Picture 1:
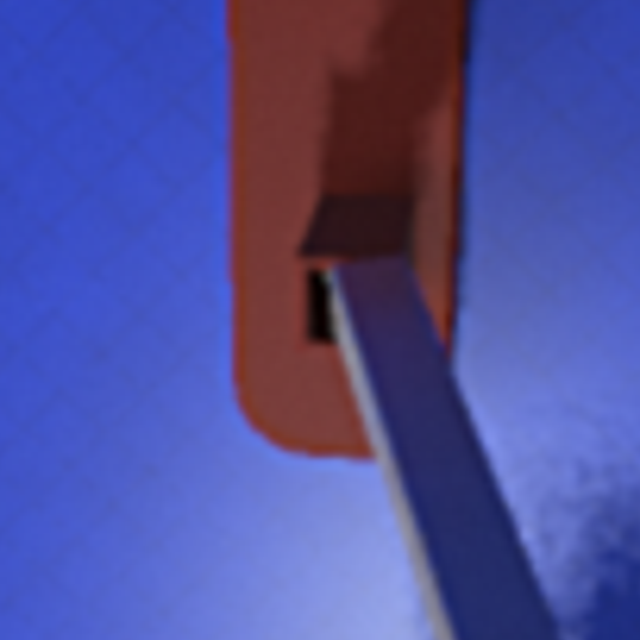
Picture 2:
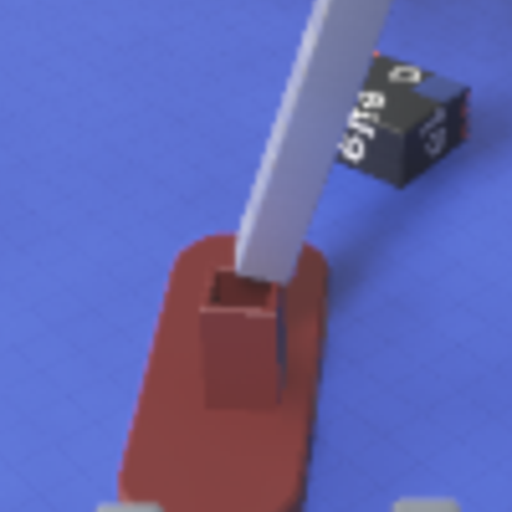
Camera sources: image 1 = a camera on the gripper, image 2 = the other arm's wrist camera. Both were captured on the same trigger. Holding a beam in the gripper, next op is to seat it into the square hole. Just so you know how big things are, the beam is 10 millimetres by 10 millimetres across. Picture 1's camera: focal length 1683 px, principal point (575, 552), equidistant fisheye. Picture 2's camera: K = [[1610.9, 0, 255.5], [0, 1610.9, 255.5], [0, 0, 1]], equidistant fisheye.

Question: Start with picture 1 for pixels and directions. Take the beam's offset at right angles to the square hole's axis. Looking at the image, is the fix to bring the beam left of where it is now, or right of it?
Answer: The fix is to bring it left.
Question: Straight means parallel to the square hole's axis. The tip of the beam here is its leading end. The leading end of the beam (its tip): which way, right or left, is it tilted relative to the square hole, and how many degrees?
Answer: Left, 17°
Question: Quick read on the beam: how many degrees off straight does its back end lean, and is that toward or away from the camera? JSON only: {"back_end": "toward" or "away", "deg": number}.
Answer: {"back_end": "away", "deg": 2}
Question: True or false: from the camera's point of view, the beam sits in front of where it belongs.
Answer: True
